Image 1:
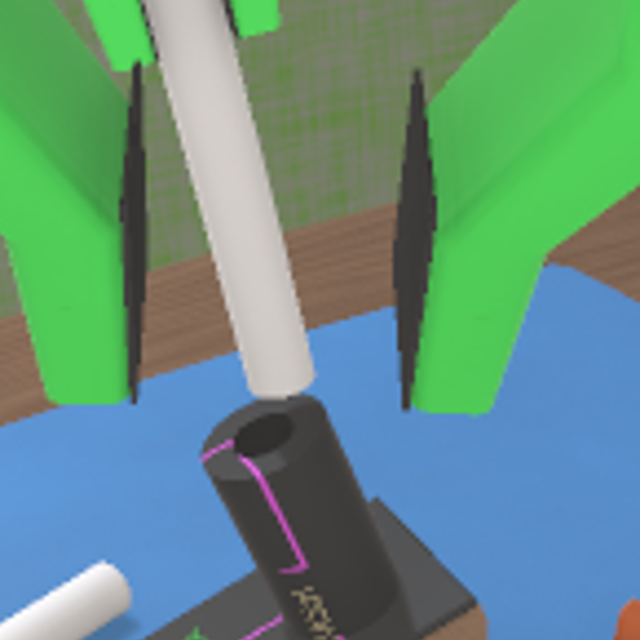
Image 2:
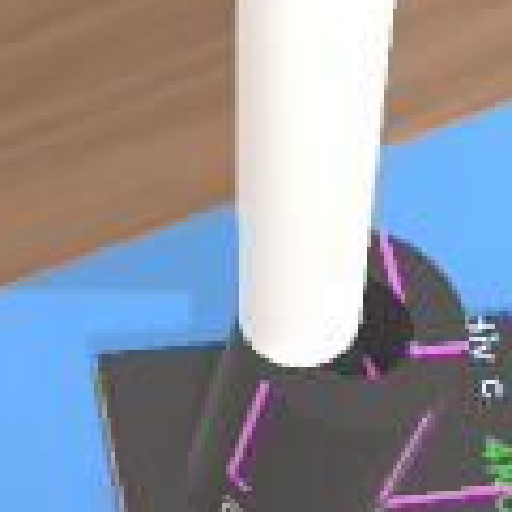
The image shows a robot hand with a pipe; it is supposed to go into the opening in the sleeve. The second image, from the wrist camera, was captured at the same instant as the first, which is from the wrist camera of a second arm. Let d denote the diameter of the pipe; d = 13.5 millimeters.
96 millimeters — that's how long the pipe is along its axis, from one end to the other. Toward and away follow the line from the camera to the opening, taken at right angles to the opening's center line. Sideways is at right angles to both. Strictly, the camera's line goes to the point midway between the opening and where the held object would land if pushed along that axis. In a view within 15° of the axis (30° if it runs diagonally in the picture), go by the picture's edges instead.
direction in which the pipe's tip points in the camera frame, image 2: [0.00, 0.44, 0.90]
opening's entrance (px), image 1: x=263, y=435
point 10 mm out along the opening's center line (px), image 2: x=375, y=281
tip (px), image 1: x=281, y=379
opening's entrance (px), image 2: x=355, y=325
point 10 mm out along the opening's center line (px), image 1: x=244, y=397
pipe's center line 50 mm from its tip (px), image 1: x=224, y=158
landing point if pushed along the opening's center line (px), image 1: x=296, y=409
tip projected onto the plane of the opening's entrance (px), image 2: x=286, y=347
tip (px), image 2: x=299, y=313
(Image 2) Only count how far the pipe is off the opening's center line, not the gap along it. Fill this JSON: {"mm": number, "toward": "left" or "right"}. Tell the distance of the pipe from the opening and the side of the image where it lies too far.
{"mm": 6, "toward": "left"}
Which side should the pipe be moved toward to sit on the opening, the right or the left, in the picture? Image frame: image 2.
right
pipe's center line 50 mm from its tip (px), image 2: x=314, y=16
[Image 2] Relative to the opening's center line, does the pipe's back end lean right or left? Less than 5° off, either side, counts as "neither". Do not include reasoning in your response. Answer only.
left
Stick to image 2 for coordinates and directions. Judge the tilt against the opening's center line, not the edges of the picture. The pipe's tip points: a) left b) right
b
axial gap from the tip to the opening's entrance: 8 mm
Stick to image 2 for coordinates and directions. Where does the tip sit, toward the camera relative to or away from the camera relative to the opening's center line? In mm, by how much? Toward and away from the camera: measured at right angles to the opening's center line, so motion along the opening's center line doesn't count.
toward, 6 mm
